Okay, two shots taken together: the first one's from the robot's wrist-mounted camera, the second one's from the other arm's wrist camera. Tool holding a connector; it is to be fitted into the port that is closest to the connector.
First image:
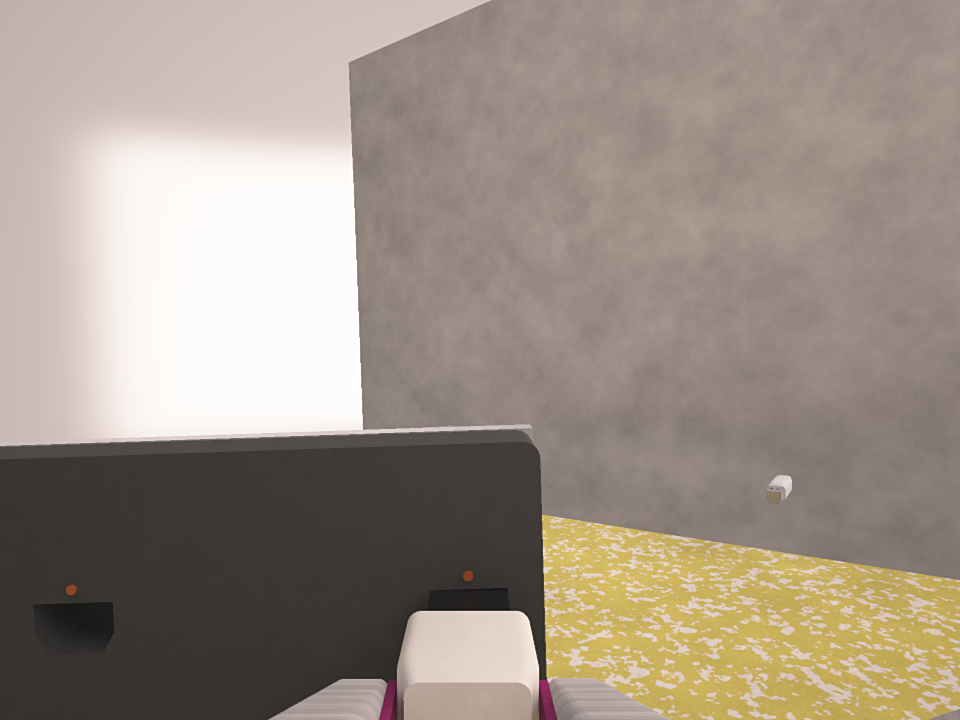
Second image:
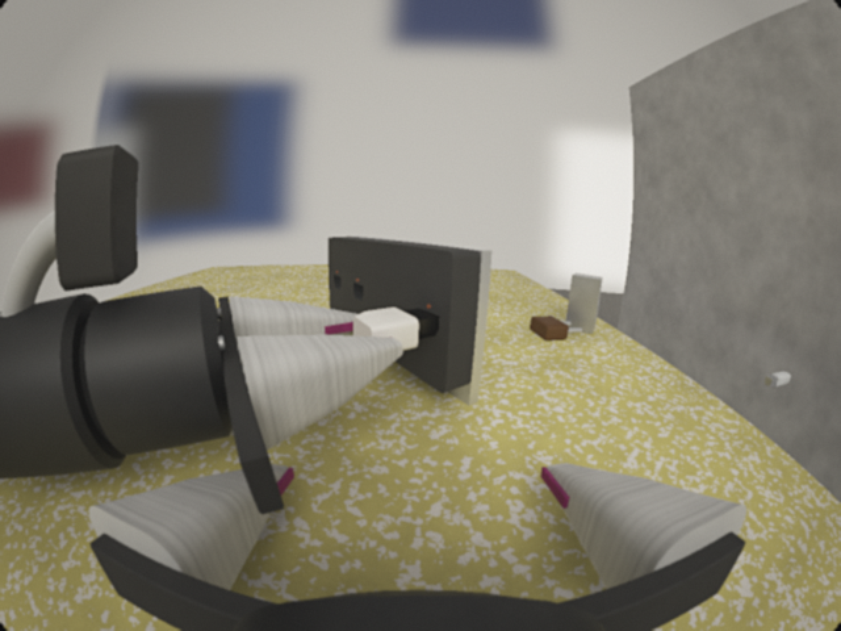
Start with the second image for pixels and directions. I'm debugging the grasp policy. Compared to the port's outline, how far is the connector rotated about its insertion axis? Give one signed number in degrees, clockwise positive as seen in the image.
1.9°
